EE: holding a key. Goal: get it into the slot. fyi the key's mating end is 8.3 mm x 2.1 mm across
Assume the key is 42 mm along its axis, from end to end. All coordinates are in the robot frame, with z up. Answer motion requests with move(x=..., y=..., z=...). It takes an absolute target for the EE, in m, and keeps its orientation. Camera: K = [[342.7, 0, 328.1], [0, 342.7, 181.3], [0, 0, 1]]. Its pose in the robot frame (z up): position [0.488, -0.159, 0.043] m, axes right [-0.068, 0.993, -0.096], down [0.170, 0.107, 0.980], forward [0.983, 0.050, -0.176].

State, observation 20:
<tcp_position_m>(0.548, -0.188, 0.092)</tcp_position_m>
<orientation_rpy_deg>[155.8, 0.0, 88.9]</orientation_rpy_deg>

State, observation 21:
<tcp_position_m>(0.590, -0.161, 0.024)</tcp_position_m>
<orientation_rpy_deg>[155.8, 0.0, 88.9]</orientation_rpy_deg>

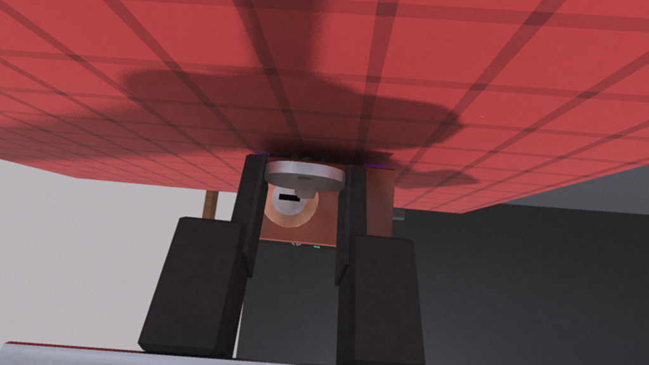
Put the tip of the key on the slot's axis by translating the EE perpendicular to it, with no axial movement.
move(x=0.590, y=-0.167, z=0.024)
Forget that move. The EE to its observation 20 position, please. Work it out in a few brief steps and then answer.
Now at (0.590, -0.161, 0.024)
Move by (-0.042, -0.027, 0.068)
x: 0.590 - 0.042 = 0.548
y: -0.161 - 0.027 = -0.188
z: 0.024 + 0.068 = 0.092
=> move(x=0.548, y=-0.188, z=0.092)
